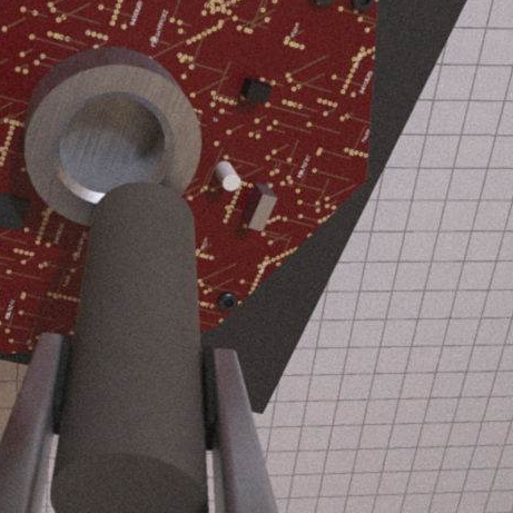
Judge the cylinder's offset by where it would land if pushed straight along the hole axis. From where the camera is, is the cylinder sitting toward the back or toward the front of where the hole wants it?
back
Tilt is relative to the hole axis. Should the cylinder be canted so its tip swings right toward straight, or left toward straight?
Left
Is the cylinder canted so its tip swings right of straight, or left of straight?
Right
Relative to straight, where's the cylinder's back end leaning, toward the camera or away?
It's leaning away from the camera.
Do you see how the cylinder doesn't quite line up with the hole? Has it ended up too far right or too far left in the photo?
It's ended up too far right.
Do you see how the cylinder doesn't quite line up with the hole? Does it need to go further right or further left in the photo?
It needs to go further left.
